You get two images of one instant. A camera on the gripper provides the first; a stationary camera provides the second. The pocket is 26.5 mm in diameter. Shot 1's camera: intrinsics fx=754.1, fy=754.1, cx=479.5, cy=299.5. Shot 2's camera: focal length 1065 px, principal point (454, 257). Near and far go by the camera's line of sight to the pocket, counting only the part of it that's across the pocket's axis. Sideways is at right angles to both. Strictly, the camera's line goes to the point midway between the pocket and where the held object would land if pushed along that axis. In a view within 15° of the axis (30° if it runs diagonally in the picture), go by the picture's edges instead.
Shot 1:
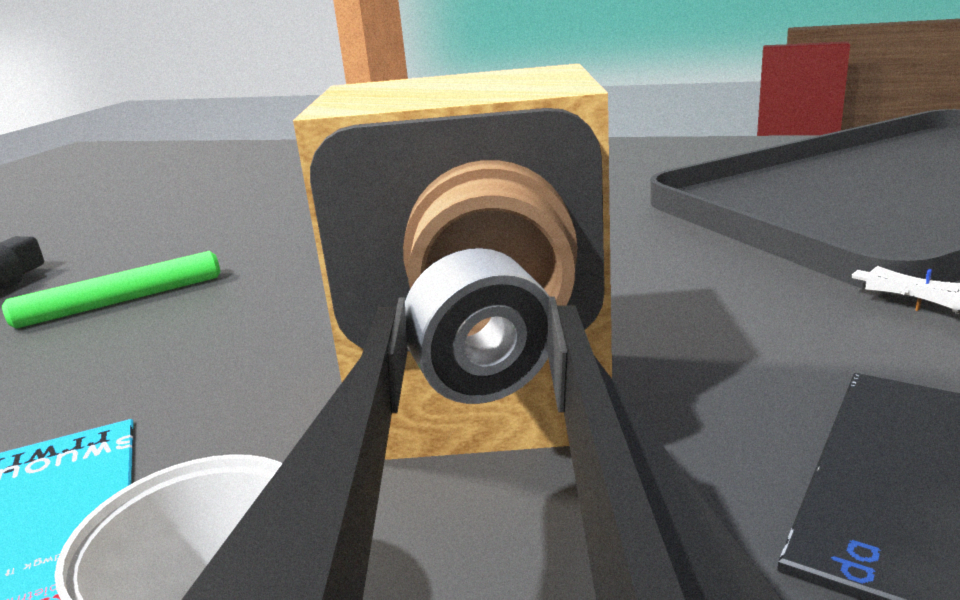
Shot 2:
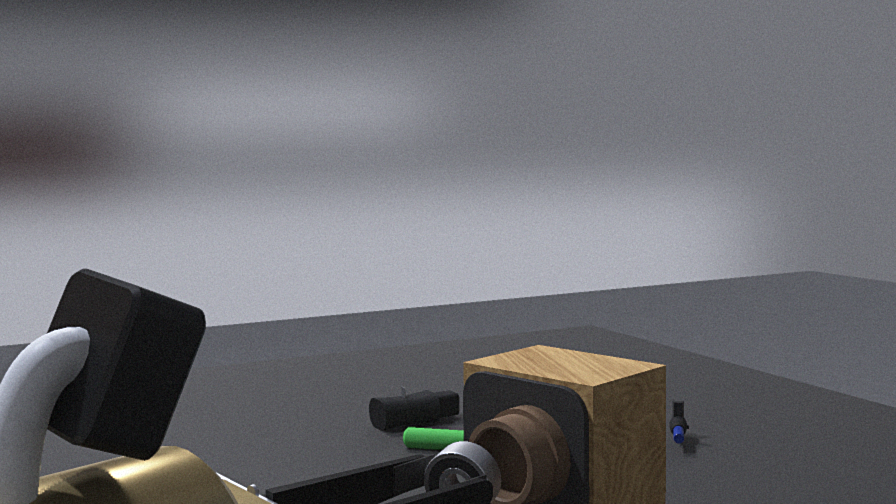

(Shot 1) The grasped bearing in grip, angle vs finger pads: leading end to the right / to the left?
left
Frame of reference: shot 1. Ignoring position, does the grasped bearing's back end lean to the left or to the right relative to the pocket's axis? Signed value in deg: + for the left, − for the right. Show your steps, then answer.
Leading end at (468, 313)
10 mm back along its center line: (488, 338)
If it were straight, that would be at (468, 337)
The difference has a component of 20.4 px to the right
At about 5.75 px/mm, that's 20.4 / 5.75 = 3.5 mm
Its back end leans asin(3.5 / 10) = 20° that way, so its leading end points to the left
Answer: -20
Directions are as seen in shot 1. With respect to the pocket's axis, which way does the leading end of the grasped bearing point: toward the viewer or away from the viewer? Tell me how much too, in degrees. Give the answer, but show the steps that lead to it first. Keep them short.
Leading end at (468, 313)
10 mm back along its center line: (488, 338)
If it were straight, that would be at (468, 337)
The difference has a component of 3.1 px away from the viewer
At about 5.11 px/mm, that's 3.1 / 5.11 = 0.6 mm
Its back end leans asin(0.6 / 10) = 3° that way, so its leading end points toward the viewer
Answer: toward, 3°
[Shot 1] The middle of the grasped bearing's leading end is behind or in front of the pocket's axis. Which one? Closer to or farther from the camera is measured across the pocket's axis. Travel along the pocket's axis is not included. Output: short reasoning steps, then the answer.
Shot 1: leading end at (468, 313), pocket at (491, 276)
Shot 2: leading end at (468, 475), pocket at (498, 464)
Let g be the gap along the axis, d the offset away from shot 1's camera, and s the offset to the right in shot 1
s ≈ -4.6 mm
In shot 1 it looks 6.6 mm out along the axis: 0.39 g + 0.92 d + 0.04 s = 6.6
In shot 2 it looks 11.8 mm out along the axis: 0.71 g + 0.34 d - 0.62 s = 11.8
Solving: g = 11.4 mm, d = 2.5 mm
Answer: behind
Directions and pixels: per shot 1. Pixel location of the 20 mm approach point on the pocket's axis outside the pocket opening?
(494, 320)
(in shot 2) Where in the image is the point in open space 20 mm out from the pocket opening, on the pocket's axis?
(461, 477)
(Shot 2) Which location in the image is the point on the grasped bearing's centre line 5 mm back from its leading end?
(462, 480)
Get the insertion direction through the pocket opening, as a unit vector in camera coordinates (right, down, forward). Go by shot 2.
[0.70, -0.09, 0.70]
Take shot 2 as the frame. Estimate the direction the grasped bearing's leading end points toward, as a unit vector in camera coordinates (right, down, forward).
[0.41, -0.19, 0.89]
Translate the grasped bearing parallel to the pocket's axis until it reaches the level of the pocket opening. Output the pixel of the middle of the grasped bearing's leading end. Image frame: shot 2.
(489, 467)
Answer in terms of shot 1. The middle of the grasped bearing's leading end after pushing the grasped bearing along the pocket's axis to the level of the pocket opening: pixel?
(468, 288)
